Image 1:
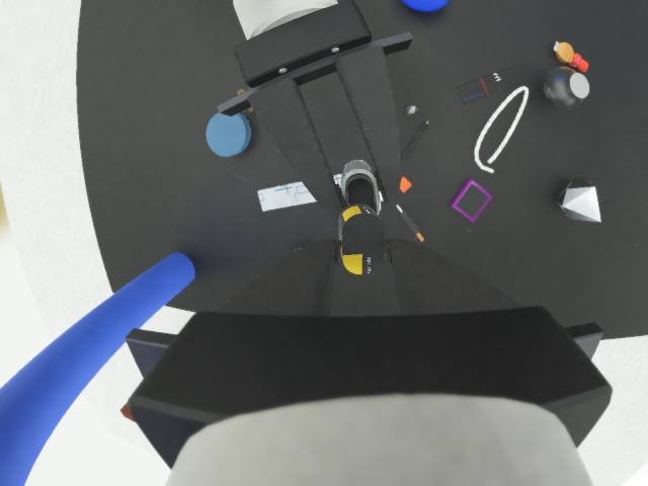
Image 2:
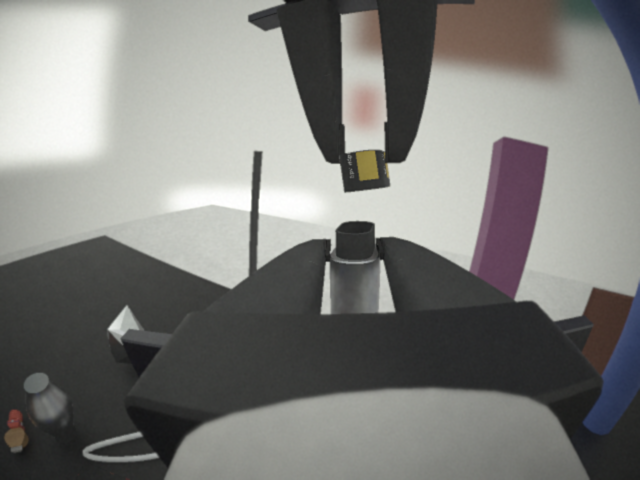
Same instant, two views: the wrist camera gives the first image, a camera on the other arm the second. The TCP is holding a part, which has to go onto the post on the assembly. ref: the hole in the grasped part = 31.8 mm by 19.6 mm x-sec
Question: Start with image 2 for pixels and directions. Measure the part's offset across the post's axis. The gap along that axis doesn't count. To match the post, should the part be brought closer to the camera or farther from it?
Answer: Closer

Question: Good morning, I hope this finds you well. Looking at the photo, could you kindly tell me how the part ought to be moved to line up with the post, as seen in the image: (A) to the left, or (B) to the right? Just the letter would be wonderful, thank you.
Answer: A

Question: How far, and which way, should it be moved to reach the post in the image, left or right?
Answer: 6.6 mm left

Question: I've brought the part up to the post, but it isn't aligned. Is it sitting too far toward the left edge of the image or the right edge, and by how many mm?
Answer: The right edge, 6.6 mm

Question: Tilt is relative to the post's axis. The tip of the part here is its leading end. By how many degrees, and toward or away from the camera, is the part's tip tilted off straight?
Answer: 5 degrees, toward the camera.

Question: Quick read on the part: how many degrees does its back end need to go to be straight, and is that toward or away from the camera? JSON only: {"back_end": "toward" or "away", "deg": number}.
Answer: {"back_end": "toward", "deg": 5}

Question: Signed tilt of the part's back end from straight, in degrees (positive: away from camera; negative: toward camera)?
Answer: +5°

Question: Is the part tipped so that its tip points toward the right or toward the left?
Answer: Its tip points toward the right.

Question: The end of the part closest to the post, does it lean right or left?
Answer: It leans right.

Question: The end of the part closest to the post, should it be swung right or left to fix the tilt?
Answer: It should be swung left.
